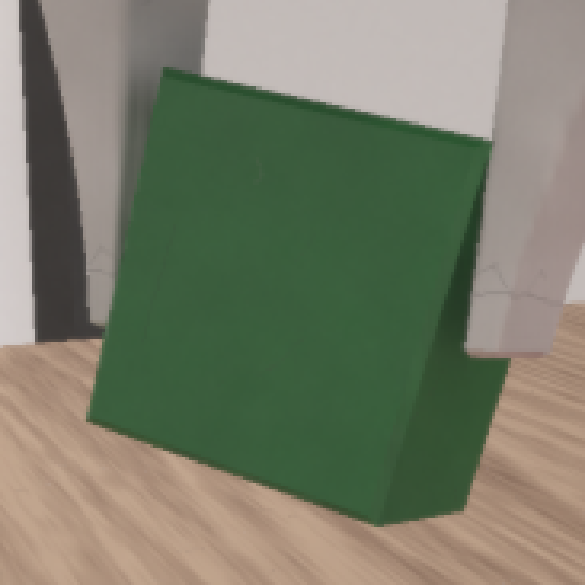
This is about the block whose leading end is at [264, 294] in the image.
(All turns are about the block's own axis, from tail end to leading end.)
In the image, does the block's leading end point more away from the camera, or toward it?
Toward
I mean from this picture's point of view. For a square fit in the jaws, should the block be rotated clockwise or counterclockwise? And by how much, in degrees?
Counterclockwise, 11°
